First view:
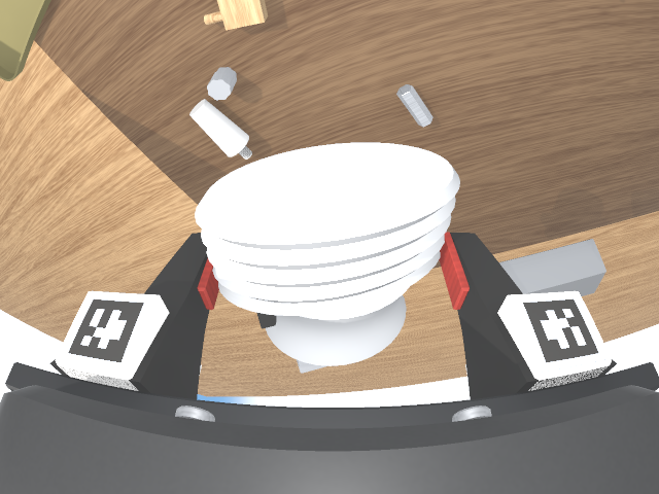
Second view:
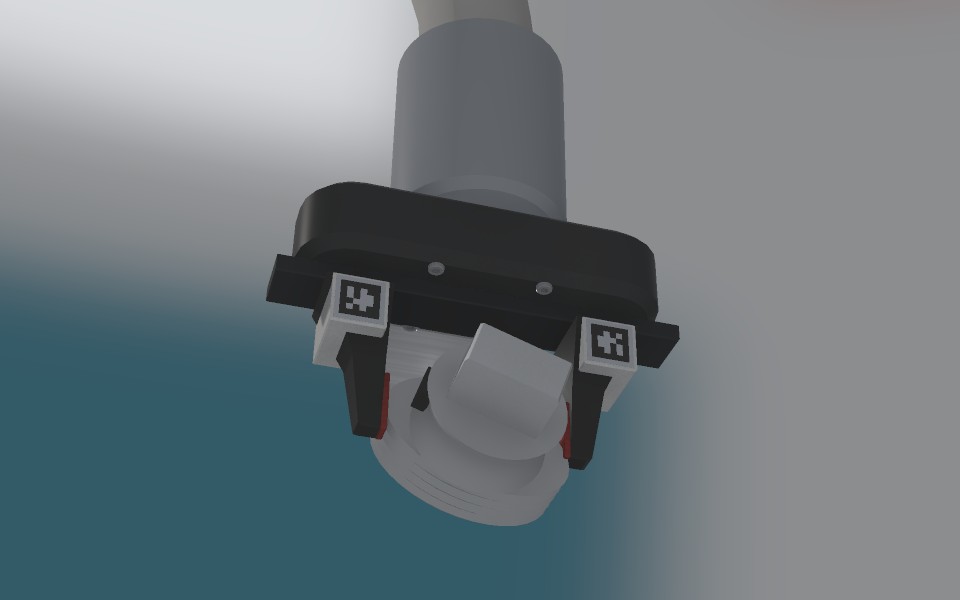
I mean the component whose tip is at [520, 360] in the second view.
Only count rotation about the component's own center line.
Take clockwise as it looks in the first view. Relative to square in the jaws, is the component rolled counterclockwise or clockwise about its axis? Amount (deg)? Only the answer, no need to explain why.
counterclockwise, 18.2 degrees
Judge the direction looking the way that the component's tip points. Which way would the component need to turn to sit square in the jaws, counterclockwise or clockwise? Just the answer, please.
clockwise
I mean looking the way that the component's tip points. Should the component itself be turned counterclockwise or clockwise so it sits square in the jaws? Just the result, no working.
clockwise
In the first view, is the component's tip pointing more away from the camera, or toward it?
away
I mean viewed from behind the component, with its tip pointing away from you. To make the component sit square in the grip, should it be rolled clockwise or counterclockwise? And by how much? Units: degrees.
clockwise, 18.2 degrees
